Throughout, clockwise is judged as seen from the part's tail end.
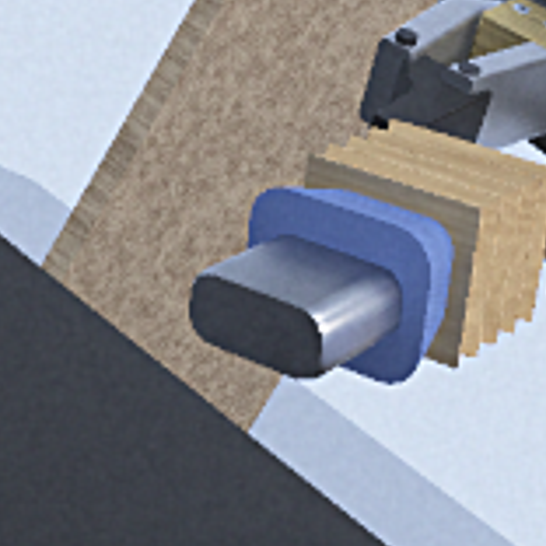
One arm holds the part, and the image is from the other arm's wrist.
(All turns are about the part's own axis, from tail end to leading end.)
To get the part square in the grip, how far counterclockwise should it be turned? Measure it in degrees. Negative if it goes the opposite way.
12.4

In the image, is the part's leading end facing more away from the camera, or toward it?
toward
